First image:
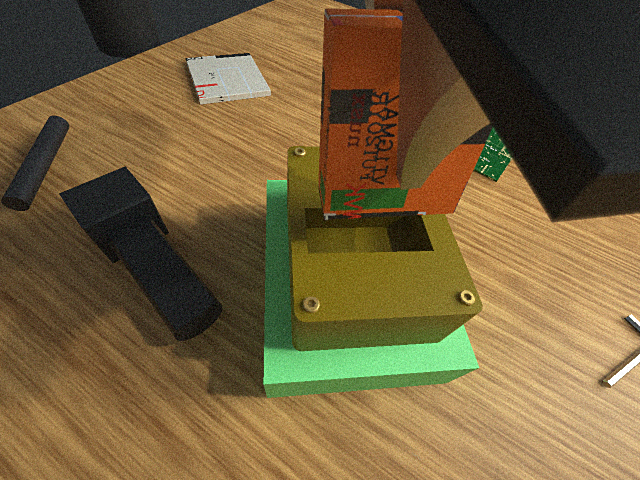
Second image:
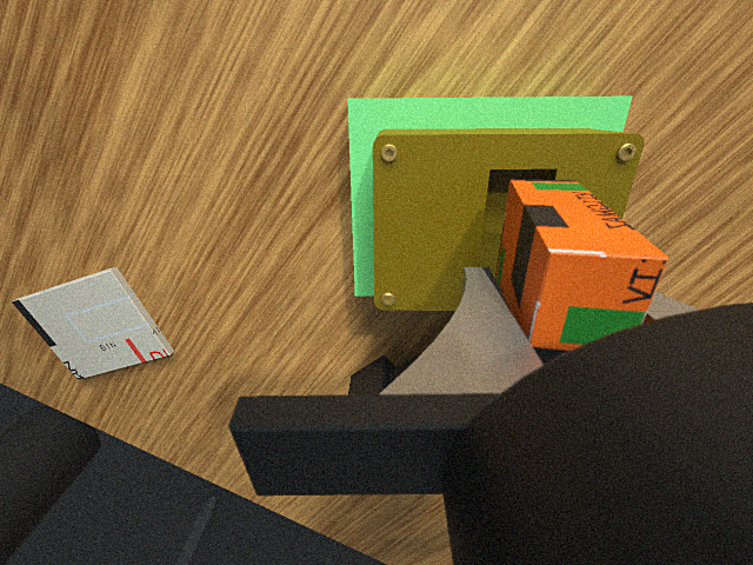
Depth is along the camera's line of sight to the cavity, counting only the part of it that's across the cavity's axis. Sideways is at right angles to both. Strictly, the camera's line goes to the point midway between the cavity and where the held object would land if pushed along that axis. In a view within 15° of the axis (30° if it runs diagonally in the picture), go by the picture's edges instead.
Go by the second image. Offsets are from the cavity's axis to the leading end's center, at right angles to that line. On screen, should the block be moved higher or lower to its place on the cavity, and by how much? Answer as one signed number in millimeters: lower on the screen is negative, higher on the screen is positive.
-2 mm
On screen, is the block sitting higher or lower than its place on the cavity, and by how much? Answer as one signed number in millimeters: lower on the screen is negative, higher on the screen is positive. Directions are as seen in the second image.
+2 mm
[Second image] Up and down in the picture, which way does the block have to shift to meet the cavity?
Down
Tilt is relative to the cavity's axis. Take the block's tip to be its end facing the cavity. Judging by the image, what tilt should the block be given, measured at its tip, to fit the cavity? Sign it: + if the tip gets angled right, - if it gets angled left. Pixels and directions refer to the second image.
-9°
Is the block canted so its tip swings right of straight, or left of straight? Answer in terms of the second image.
Right
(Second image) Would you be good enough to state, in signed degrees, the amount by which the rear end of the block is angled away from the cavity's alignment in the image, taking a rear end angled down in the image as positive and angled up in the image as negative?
+3°
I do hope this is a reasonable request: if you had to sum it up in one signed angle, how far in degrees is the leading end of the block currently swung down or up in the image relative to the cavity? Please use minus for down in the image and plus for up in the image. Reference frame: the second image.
+3°
